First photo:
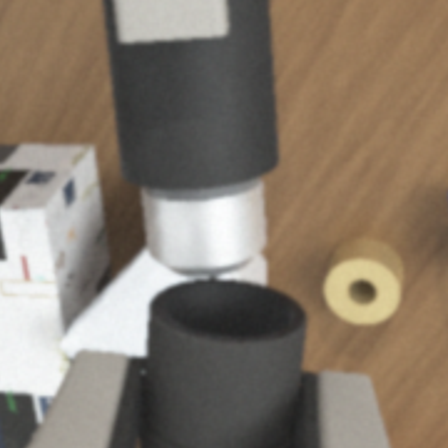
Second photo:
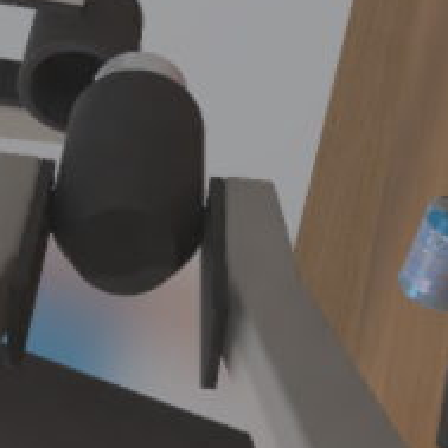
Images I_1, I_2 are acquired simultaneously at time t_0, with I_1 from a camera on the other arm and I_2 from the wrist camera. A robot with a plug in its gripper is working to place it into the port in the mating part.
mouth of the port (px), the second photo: x=76, y=90
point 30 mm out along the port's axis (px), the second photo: x=54, y=212
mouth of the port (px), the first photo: x=228, y=308
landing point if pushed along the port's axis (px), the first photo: x=207, y=273
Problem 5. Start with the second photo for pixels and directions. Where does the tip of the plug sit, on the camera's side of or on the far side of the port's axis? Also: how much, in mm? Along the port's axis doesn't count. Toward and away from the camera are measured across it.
camera's side, 3.8 mm
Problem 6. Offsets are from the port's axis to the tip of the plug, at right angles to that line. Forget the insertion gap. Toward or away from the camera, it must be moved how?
Away from the camera
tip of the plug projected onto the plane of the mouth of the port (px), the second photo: x=141, y=81
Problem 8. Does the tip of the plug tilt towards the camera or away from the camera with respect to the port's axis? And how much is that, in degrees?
away, 9 deg
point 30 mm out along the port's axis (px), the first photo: x=249, y=82
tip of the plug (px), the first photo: x=208, y=261
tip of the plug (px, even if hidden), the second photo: x=141, y=87
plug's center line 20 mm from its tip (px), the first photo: x=196, y=122
